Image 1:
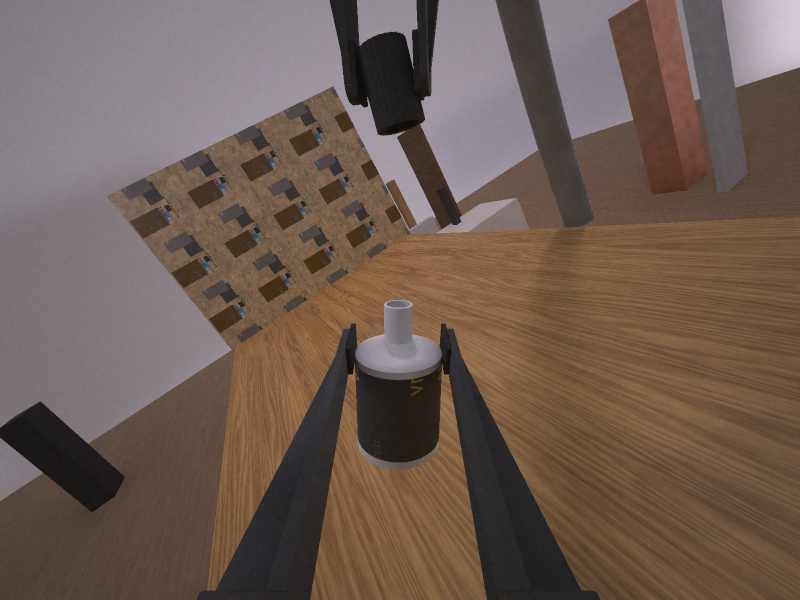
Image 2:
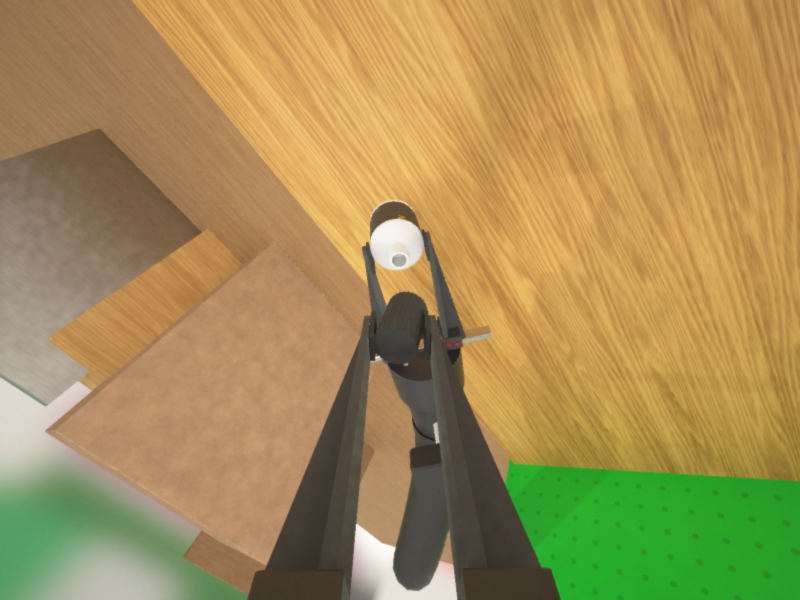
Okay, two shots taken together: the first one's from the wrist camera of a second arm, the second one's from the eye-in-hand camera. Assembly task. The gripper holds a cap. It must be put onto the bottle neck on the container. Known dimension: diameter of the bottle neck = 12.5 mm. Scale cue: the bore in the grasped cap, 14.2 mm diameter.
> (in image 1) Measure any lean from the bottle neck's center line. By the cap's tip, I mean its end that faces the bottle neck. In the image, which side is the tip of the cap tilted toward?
Right

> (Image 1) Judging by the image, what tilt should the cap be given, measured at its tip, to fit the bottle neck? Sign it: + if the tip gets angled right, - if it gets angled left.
-16°

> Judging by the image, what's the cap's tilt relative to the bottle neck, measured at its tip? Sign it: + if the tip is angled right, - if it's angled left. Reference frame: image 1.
16°

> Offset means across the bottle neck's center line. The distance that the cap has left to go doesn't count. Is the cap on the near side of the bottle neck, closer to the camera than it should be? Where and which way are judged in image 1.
No

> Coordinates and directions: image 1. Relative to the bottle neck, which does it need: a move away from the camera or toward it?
toward

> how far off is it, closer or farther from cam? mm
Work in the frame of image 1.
farther, 9 mm

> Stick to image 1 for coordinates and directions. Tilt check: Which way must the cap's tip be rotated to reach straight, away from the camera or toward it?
The tip must be rotated 4° away from the camera.

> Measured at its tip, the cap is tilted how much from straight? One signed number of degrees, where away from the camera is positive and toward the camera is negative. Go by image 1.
-4°

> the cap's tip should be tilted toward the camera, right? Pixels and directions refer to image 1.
no

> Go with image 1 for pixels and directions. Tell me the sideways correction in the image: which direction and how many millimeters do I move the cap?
Left, 1 mm
